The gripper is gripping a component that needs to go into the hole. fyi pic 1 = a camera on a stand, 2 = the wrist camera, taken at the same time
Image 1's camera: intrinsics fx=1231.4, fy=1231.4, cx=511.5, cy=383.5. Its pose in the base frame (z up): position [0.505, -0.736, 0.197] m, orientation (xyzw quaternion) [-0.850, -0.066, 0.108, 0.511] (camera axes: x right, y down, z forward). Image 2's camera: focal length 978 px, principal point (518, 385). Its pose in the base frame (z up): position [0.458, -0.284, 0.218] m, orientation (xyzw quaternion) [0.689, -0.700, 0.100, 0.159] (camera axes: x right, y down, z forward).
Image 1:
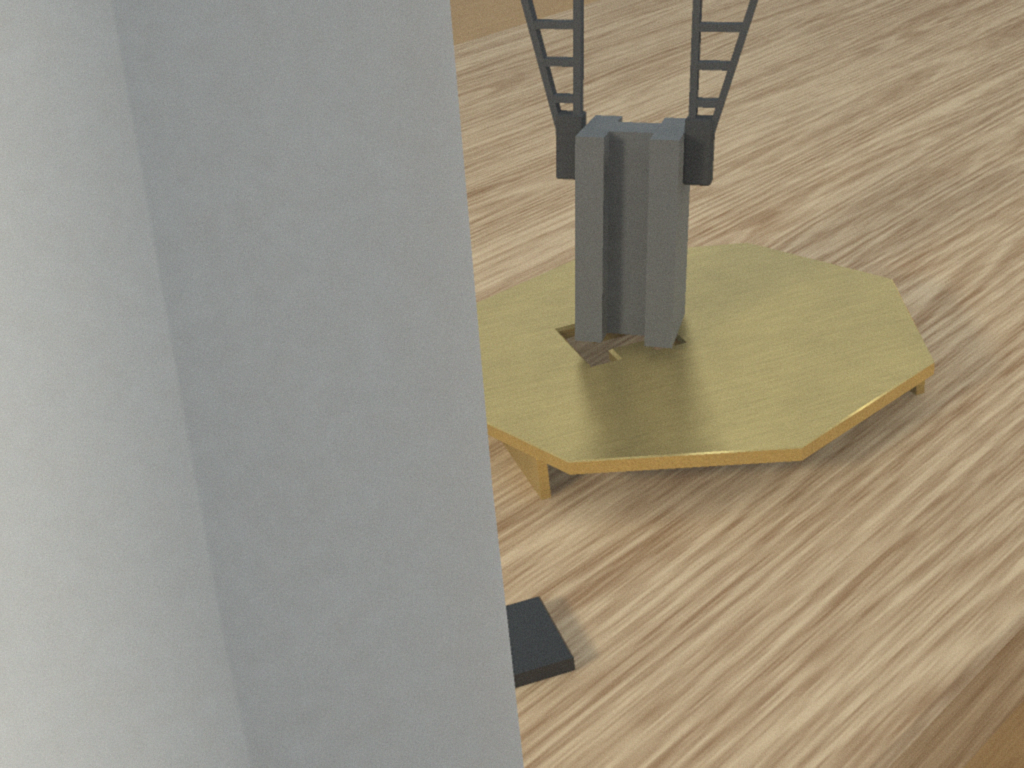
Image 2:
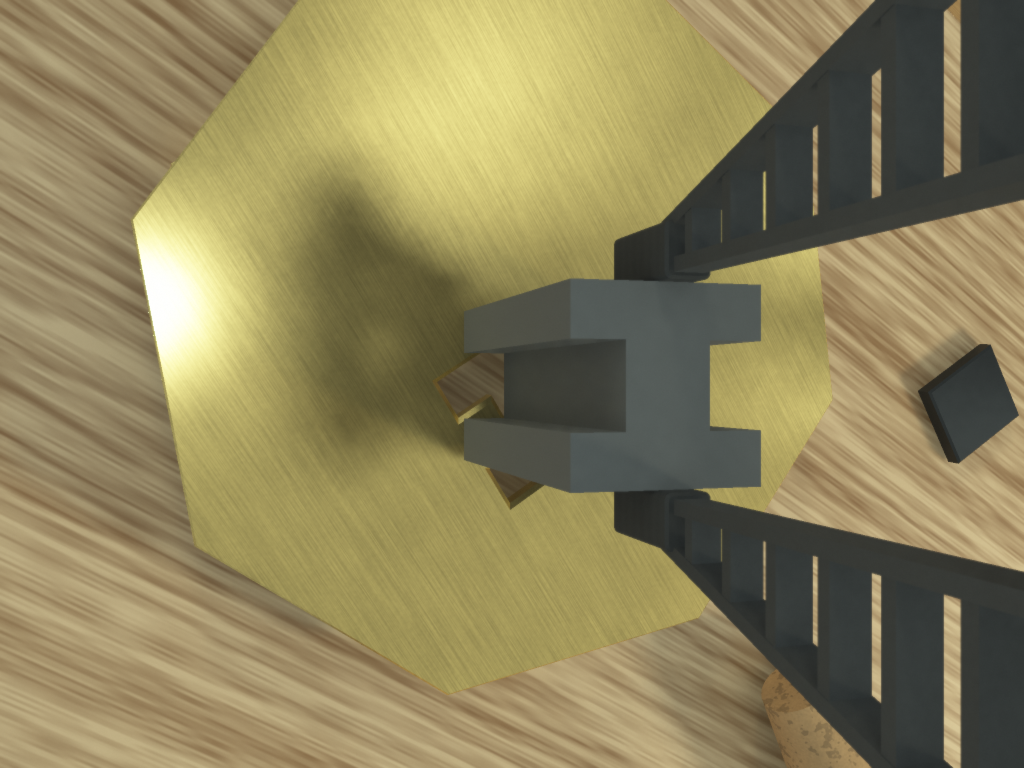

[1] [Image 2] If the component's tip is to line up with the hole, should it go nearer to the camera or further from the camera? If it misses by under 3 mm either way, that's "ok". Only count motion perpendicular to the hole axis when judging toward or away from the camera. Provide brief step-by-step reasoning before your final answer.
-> Image 2: tip at (534, 385), hole at (534, 403)
Image 1: tip at (631, 326), hole at (618, 335)
Let g be the gap along the axis, d the offset away from image 2's camera, and s the offset downward in image 2
s ≈ -3.9 mm
In image 2 it looks -0.9 mm out along the axis: 0.39 g + 0.92 d + 0.02 s = -0.9
In image 1 it looks 2.5 mm out along the axis: 0.9 g - 0.39 d + 0.18 s = 2.5
Solving: g = 2.7 mm, d = -2.0 mm
So: ok
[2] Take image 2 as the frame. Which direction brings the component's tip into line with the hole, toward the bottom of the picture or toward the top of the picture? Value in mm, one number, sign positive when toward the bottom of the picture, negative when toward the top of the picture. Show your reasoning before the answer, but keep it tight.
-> Tip at (534, 385), hole at (534, 403)
Gap along the axis ≈ 2.7 mm
Pushed straight in, it lands at (530, 384)
Its miss has a component of 17.6 px toward the top of the picture
Scale that way ≈ 4.51 px/mm
Offset = 17.6 / 4.51 = 3.9 mm
So: 3.9
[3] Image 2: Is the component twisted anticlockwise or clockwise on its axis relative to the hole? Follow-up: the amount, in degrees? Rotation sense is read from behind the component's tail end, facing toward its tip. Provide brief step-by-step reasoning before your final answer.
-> Across its tip, its midline runs from (534, 312) to (534, 458)
Matched to the hole, that would run from (496, 323) to (572, 446)
So it's rolled about 33° clockwise
So: 33° clockwise
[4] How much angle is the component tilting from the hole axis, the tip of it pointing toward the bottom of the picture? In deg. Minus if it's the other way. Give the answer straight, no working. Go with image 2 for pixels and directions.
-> 3
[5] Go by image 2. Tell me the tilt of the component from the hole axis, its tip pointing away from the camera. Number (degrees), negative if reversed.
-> 5
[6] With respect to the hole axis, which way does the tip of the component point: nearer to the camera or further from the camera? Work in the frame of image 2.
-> further
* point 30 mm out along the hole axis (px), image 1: (611, 252)
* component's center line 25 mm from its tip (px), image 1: (632, 255)
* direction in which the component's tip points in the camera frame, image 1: [0.02, 0.91, 0.41]
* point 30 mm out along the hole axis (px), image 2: (592, 418)
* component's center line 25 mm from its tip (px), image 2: (573, 385)
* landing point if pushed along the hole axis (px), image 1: (631, 334)
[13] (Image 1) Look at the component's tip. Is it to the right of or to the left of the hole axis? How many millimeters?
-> 4.4 mm right
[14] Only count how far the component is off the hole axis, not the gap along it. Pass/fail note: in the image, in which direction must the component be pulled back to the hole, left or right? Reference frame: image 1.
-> Left
